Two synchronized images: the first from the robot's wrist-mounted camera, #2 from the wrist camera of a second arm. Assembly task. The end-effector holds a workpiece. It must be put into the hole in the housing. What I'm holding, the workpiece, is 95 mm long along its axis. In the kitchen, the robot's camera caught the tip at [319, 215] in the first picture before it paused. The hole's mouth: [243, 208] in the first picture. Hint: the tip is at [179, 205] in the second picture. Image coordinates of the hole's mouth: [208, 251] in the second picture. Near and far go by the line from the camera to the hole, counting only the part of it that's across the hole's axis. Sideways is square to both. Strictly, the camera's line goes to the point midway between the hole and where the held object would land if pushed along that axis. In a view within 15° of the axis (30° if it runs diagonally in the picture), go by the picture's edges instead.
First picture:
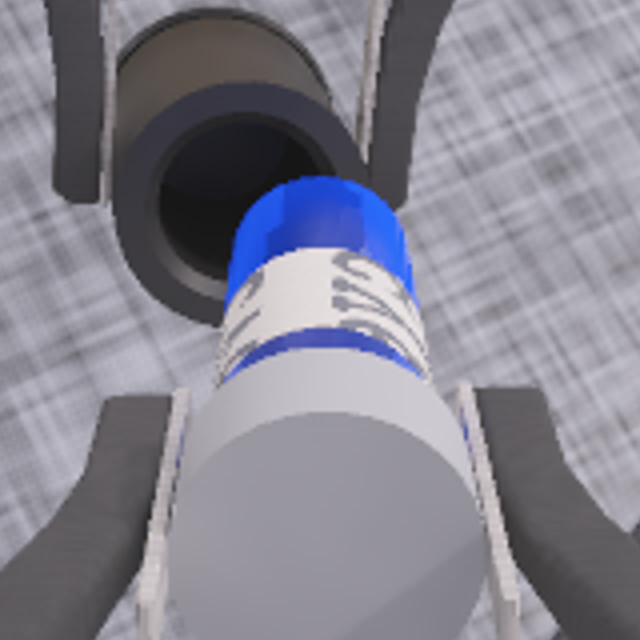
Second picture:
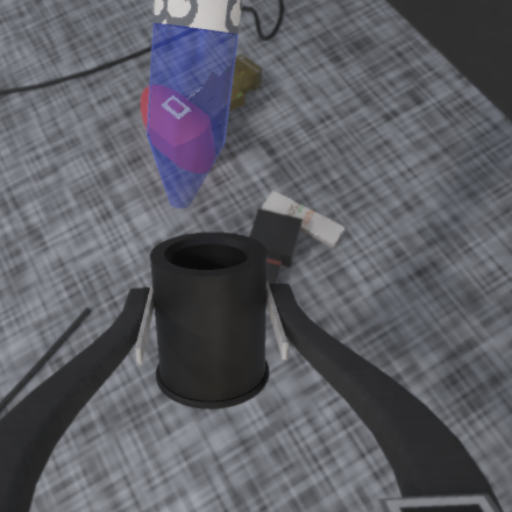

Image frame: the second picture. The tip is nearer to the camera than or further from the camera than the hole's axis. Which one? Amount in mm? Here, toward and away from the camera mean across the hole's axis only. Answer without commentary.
4.3 mm nearer

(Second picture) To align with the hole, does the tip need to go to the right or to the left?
right

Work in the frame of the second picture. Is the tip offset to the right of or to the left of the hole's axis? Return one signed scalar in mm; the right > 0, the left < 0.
-8.1

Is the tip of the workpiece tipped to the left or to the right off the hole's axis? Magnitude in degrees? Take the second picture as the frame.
8.1 degrees left
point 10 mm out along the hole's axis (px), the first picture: [251, 230]
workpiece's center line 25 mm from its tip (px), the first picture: [320, 277]
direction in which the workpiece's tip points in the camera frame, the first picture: [-0.01, -0.35, 0.94]
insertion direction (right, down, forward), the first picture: [-0.15, -0.36, 0.92]
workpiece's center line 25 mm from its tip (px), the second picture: [188, 117]
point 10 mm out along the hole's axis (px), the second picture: [207, 221]
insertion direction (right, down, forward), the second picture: [0.02, 0.91, 0.40]
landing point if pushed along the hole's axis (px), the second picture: [182, 258]
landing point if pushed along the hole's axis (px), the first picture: [302, 179]

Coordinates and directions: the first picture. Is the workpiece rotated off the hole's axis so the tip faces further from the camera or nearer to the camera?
further

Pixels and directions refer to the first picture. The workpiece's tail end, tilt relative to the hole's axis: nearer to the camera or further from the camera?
nearer
